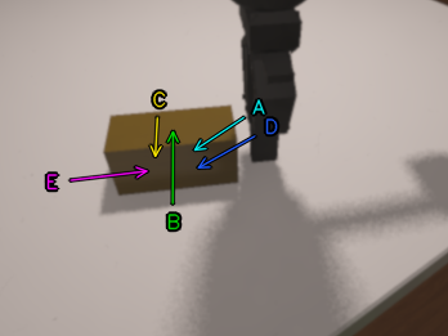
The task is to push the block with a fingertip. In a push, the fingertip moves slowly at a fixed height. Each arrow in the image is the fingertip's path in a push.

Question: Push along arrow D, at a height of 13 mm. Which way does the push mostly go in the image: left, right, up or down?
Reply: left

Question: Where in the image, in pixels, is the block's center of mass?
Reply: [175, 149]

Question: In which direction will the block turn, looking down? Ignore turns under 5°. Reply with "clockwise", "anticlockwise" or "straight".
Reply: clockwise
